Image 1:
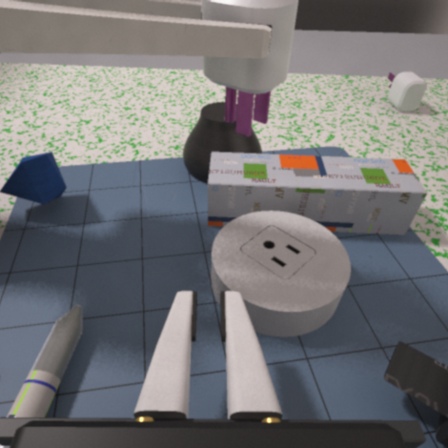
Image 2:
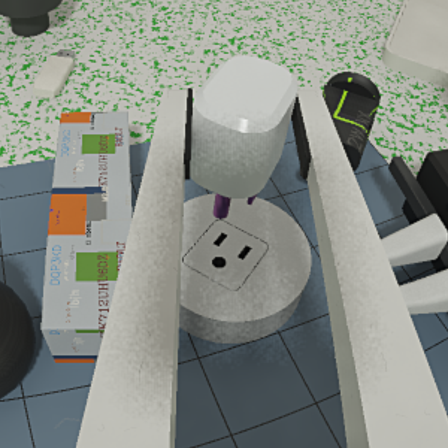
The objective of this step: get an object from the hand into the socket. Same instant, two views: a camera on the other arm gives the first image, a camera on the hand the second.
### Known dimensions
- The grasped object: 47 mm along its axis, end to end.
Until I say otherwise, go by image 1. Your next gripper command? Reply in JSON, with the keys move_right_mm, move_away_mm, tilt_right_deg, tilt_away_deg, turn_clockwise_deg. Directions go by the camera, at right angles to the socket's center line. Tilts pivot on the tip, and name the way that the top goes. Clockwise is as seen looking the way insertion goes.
{"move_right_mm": 25.0, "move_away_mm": -6.3, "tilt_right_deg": 1, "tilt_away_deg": 1, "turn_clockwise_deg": 7}
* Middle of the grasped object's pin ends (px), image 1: (241, 124)
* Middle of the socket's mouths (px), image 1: (277, 250)
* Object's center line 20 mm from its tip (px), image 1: (244, 75)
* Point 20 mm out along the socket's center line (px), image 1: (284, 221)
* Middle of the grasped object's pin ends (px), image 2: (228, 201)
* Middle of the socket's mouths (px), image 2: (226, 253)
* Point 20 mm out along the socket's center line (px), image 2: (230, 226)
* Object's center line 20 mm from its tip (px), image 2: (236, 158)
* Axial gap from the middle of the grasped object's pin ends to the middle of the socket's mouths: 64.7 mm
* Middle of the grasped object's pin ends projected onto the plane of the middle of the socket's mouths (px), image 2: (213, 301)
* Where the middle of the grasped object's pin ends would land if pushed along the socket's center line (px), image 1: (232, 235)
